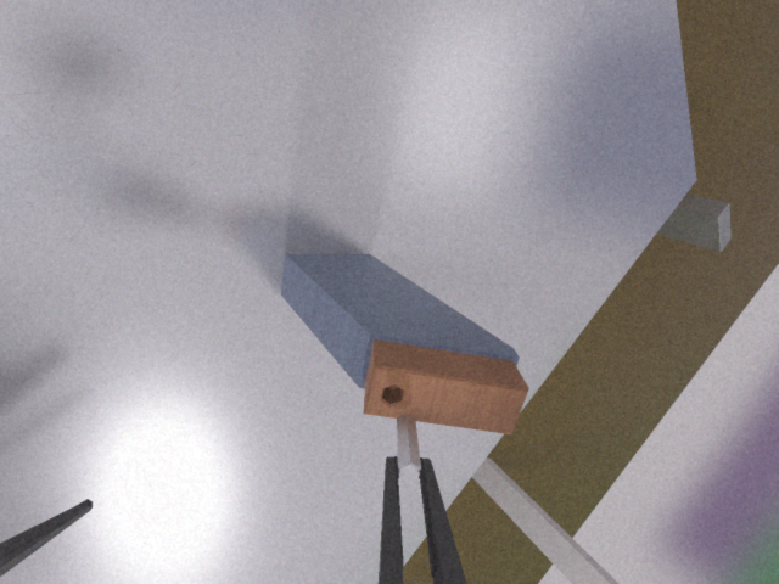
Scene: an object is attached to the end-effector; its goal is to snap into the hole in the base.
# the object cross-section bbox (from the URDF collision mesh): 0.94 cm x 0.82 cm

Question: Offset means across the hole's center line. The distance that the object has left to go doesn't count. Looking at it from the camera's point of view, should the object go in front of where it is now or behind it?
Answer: front
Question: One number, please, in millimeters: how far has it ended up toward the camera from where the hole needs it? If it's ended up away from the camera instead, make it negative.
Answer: -11.4 mm
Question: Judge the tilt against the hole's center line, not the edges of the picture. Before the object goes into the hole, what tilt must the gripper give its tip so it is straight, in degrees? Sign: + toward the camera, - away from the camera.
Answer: +6°
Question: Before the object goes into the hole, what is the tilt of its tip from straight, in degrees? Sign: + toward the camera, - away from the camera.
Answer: -6°
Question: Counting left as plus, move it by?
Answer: 4.5 mm
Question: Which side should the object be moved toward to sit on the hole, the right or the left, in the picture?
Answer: left
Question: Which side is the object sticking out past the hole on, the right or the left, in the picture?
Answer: right
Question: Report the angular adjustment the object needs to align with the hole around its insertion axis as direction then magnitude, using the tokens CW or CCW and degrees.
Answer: CW 7
